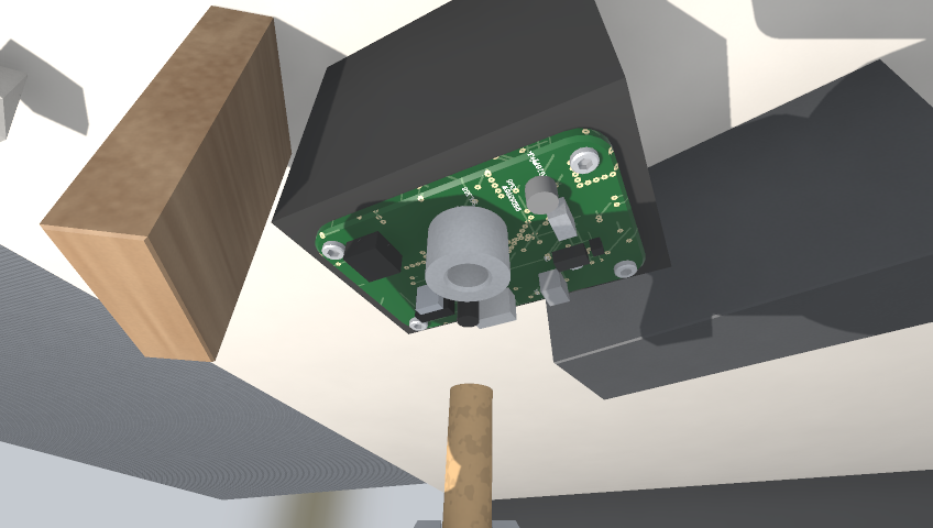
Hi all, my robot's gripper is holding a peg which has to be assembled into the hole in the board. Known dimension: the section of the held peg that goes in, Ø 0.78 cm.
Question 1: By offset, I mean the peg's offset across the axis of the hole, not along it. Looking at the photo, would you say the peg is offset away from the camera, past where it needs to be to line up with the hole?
Yes
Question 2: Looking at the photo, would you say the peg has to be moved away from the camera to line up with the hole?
No
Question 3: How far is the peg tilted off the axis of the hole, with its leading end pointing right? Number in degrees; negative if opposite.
2
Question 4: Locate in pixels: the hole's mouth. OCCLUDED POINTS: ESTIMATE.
[467, 278]
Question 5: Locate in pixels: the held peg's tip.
[471, 390]
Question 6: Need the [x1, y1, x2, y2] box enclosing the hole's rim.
[447, 266, 488, 290]
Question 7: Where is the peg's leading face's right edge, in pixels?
[492, 390]
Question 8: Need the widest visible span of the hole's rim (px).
41
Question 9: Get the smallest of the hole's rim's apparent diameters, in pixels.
24
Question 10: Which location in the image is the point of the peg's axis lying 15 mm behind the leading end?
[468, 479]
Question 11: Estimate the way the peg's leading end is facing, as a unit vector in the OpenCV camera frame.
[0.04, -0.84, 0.55]
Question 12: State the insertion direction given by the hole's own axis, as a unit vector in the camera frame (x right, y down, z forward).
[0.00, -0.78, 0.62]
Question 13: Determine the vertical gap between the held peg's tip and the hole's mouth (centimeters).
2.34
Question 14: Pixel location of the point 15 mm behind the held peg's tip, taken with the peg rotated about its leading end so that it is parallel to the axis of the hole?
[472, 478]
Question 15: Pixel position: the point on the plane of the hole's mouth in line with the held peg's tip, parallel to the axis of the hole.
[470, 285]
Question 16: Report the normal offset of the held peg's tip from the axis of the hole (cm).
0.28
